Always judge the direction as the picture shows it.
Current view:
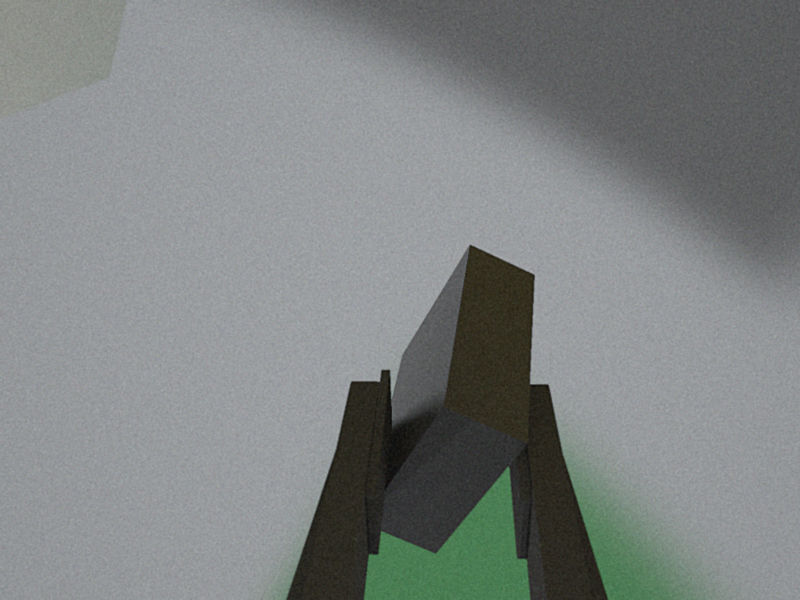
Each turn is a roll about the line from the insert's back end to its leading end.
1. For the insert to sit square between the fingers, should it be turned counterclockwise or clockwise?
counterclockwise

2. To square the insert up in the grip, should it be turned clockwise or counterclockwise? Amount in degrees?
counterclockwise, 25.5°
